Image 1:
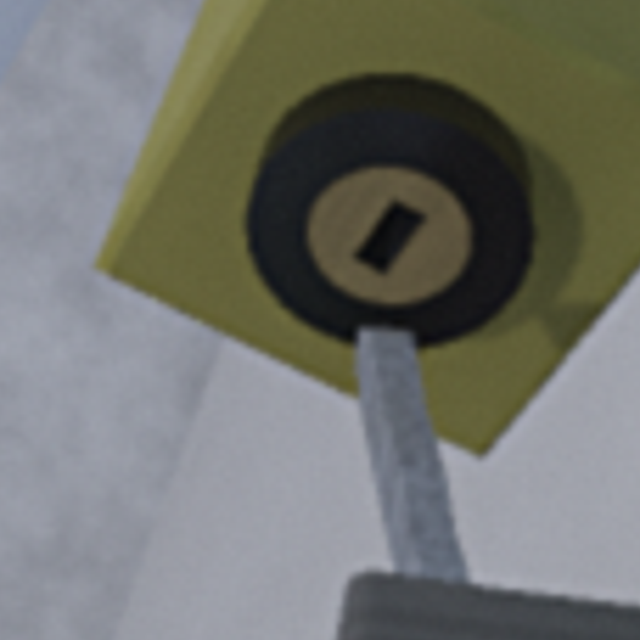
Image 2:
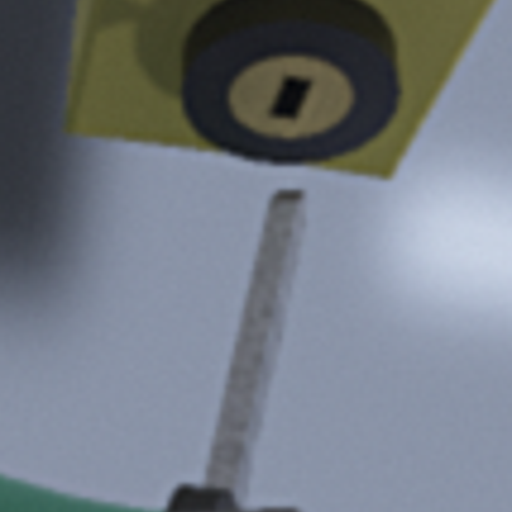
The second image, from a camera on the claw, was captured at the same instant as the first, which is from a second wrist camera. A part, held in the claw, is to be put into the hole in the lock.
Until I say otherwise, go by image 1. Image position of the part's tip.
(378, 340)
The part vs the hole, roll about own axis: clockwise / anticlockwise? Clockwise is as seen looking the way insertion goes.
anticlockwise
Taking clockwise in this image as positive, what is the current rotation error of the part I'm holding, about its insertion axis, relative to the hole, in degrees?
-21°
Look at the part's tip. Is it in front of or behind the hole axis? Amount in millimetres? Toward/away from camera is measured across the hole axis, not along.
0.1 mm in front
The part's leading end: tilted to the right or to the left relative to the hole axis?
left
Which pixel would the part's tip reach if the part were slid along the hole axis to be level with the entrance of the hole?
(390, 236)
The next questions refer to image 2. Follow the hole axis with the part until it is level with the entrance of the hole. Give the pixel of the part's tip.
(289, 98)
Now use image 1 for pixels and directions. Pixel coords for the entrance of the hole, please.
(389, 237)
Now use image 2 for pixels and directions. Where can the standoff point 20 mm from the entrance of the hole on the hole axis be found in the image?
(295, 255)
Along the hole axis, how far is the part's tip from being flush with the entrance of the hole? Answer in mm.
12.8 mm
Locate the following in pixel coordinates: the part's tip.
(292, 195)
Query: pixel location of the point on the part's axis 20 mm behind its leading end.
(251, 375)
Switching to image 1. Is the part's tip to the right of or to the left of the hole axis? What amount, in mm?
0.1 mm right
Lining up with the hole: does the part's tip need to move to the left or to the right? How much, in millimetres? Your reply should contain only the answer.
0.1 mm left
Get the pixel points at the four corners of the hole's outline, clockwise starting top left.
(393, 197), (428, 215), (385, 275), (350, 258)
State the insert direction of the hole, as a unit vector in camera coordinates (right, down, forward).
[-0.01, -0.43, 0.90]
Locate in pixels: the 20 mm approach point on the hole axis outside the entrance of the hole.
(368, 408)
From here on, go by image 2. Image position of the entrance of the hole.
(290, 97)
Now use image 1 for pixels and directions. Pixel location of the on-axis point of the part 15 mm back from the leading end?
(413, 491)
